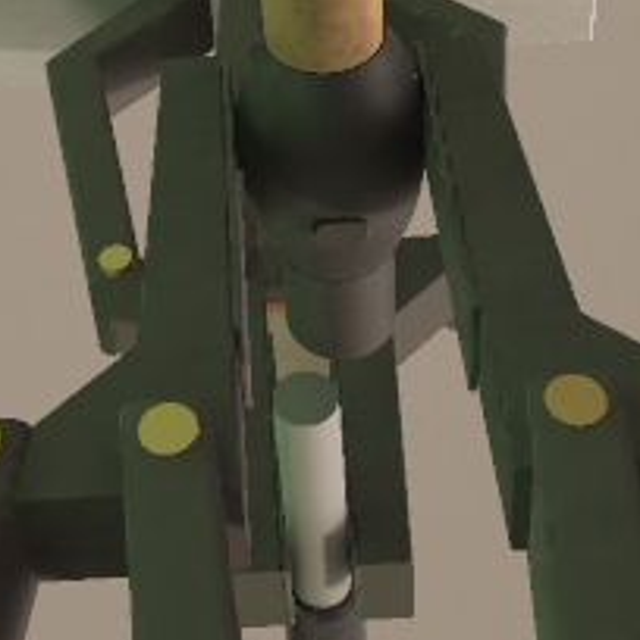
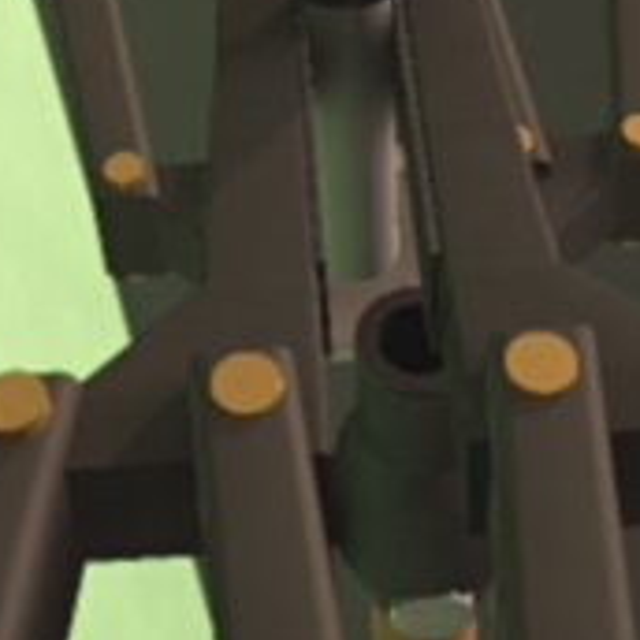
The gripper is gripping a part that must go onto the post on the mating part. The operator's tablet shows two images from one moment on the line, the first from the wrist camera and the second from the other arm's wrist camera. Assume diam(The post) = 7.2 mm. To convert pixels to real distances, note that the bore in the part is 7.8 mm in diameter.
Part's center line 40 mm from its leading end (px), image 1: (324, 43)
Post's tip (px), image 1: (305, 398)
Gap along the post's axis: 3 mm
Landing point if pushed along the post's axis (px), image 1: (341, 333)
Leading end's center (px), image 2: (419, 338)
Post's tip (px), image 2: (359, 249)

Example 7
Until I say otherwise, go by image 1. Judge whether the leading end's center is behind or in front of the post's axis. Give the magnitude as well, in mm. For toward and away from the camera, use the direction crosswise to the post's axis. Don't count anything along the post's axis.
Behind, 8 mm

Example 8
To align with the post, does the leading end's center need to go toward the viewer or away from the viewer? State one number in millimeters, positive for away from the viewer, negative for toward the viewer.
-8
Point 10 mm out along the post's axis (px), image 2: (362, 314)
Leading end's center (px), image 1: (340, 316)
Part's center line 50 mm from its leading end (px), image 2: (423, 612)

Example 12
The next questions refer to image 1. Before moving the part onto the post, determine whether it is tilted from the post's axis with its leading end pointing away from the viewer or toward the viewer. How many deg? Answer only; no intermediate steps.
0°
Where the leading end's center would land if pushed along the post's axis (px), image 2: (419, 319)
